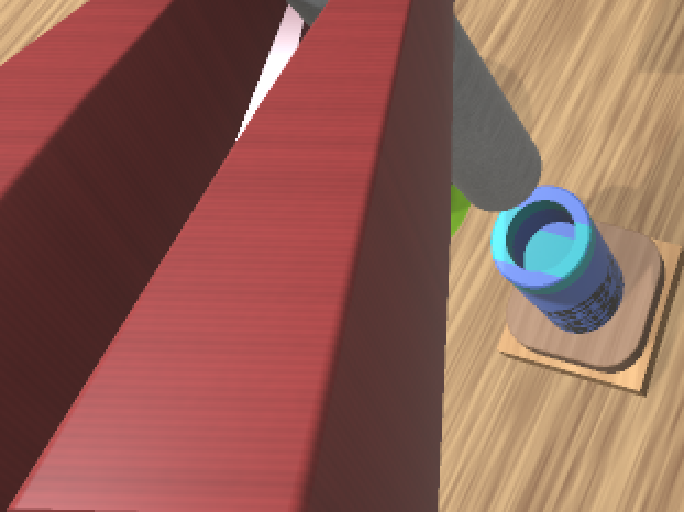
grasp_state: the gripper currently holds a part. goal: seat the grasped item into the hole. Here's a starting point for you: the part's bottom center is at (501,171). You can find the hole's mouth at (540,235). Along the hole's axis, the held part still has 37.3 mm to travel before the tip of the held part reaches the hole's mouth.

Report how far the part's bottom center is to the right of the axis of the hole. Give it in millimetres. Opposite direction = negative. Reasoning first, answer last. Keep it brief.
Bottom at (501,171), hole at (540,235)
Gap along the axis ≈ 37.3 mm
Pushed straight in, it lands at (545,229)
Its miss has a component of 4.0 px to the right
Scale that way ≈ 5.16 px/mm
Offset = 4.0 / 5.16 = 0.8 mm
=> +0.8
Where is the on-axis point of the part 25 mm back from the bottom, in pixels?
(461,117)
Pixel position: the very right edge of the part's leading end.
(541,171)
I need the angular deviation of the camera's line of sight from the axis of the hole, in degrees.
18 degrees
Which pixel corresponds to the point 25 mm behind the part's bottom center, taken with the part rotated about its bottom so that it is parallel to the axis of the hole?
(461,117)
